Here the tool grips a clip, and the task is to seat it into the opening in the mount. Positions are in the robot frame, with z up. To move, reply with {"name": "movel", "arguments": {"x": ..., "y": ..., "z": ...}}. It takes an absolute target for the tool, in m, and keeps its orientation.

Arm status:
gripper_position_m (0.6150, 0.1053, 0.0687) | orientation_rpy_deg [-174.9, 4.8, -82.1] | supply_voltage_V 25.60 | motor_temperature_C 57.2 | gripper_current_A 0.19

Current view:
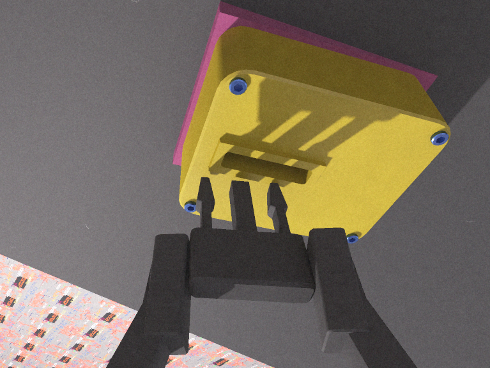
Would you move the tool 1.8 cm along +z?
{"name": "movel", "arguments": {"x": 0.6150, "y": 0.1053, "z": 0.0867}}
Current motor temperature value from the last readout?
57.2 C
